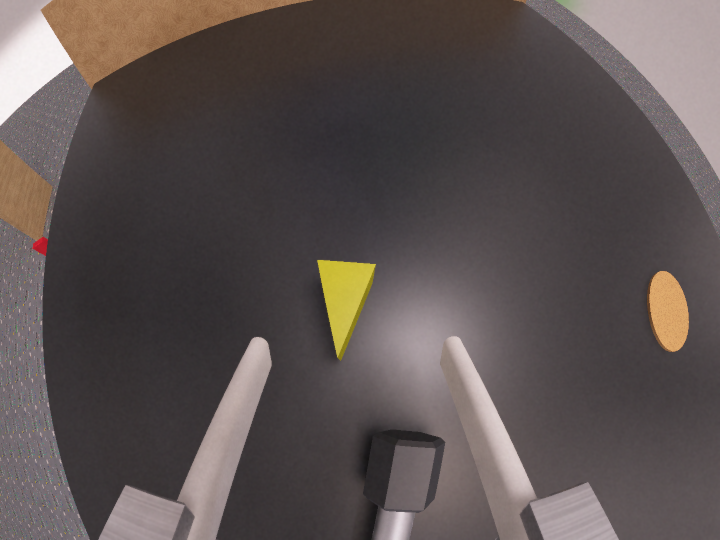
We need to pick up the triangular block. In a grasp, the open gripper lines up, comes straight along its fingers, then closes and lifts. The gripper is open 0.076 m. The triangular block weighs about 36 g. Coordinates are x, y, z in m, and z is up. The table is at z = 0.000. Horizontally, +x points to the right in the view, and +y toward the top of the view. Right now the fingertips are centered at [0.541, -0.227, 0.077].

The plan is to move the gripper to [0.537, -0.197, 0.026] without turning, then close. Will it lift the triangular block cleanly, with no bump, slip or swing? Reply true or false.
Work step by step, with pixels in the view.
Open fingertips: [289, 309] and [410, 309]
Their height above the table: 0.026 m
Way in: clear.
The fingers overlap it by 0.026 m from their tips.
Width at the pads: 0.020 m
Once gripped, the pads press on it about 15° from head-on.
Weight: about 36 g
Center of mass: [344, 300]
The pads can hold that.
Answer: true

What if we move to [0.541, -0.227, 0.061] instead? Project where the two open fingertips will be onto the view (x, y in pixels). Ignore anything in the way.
[279, 354] and [433, 354]

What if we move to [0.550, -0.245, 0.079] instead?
[287, 393] and [462, 390]

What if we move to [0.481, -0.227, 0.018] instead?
[210, 353] and [321, 359]

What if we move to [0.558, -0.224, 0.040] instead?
[319, 352] and [452, 349]
